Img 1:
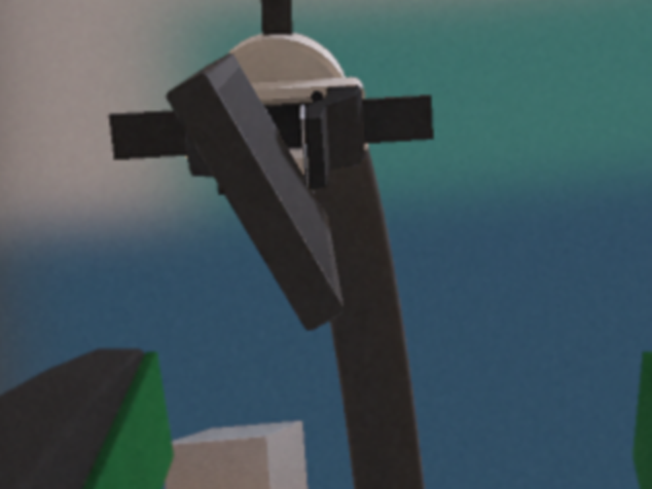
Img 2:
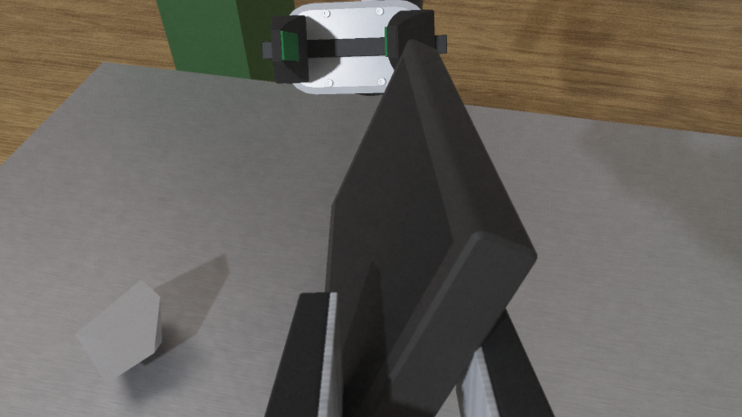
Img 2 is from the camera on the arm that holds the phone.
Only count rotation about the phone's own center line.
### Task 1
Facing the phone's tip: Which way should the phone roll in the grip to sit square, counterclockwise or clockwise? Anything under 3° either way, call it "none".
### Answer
clockwise
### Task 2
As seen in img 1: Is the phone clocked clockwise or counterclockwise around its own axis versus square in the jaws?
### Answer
counterclockwise
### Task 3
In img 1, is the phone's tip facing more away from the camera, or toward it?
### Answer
toward
